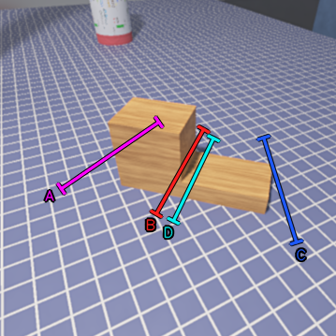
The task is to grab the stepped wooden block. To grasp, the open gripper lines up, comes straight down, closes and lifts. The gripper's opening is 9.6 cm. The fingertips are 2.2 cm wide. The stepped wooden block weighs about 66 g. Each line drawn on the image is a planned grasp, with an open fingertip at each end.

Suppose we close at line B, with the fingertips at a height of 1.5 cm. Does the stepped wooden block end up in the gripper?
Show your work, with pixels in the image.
Open fingertips: (156, 213) and (203, 129)
Way in: clear.
The fingers overlap it by 3.6 cm from their tips.
Width at the pads: 3.5 cm
Once gripped, the pads press on it head-on.
Weight: about 66 g
Center of mass: (175, 155), 0.6 cm horizontally from the middle of where it's gripped
The pads can hold that.
Answer: Yes
